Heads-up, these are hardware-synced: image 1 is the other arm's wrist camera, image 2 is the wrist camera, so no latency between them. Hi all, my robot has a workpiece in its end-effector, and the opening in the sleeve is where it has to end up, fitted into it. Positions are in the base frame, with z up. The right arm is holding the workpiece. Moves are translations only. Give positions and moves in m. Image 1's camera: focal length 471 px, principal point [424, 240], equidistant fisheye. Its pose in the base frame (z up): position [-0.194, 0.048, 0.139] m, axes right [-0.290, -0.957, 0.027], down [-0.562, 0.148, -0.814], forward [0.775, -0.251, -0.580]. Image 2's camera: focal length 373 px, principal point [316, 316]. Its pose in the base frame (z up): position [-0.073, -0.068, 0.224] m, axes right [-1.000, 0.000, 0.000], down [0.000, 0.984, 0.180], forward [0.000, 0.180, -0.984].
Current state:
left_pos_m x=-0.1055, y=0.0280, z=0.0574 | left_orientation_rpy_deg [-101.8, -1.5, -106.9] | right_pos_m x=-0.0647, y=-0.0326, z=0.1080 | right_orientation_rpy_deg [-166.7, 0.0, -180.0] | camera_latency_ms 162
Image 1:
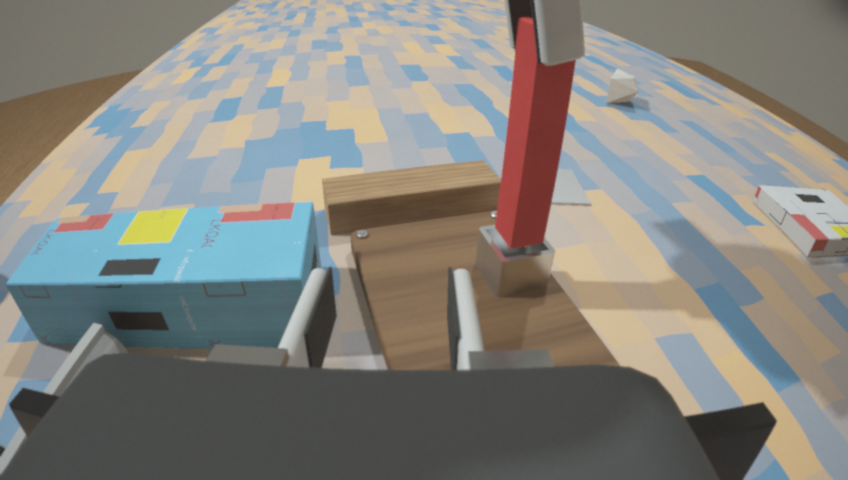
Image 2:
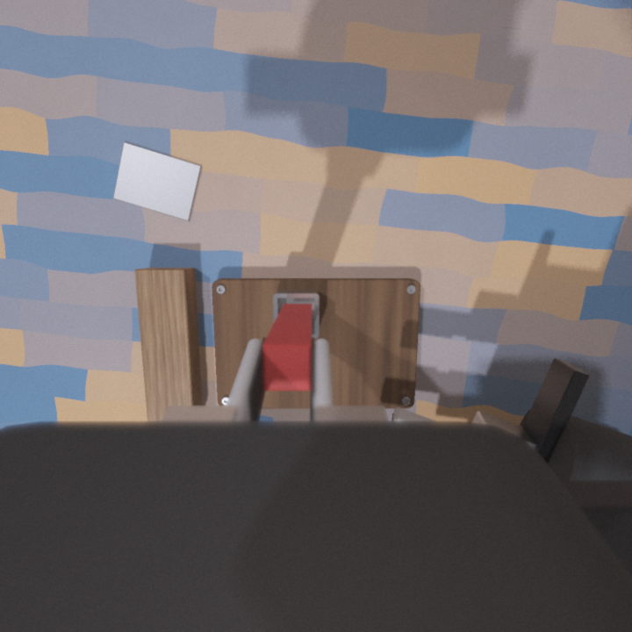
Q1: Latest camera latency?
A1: 162 ms
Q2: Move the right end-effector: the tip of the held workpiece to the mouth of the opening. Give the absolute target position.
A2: x=-0.0636, y=-0.0327, z=0.1059
